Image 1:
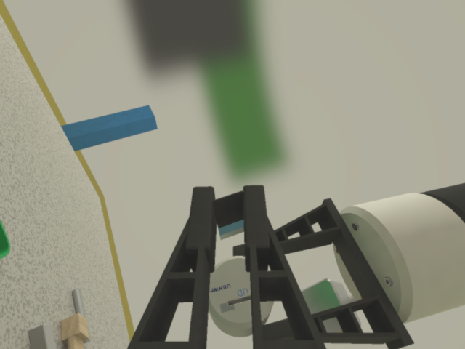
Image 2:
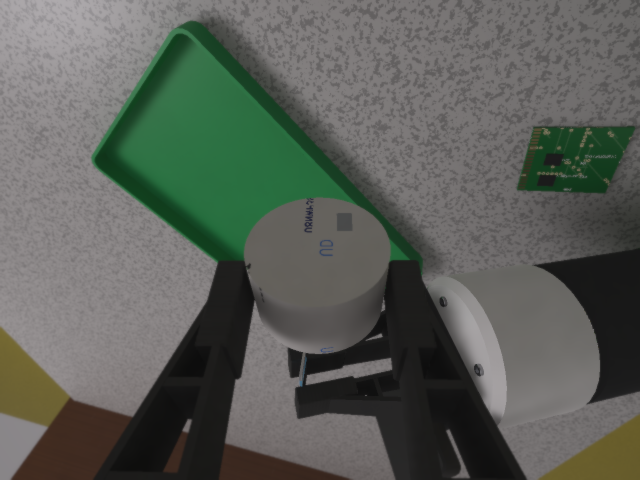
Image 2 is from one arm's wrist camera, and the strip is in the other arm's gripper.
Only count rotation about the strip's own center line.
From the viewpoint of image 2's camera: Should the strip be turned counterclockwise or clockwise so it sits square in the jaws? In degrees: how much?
Counterclockwise, 20 deg
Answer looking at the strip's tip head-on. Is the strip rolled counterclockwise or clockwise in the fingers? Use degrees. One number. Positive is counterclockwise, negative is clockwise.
-20
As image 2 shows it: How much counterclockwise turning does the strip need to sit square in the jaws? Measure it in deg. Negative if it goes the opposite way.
20
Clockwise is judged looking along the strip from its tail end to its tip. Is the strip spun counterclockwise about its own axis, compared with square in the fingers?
Yes
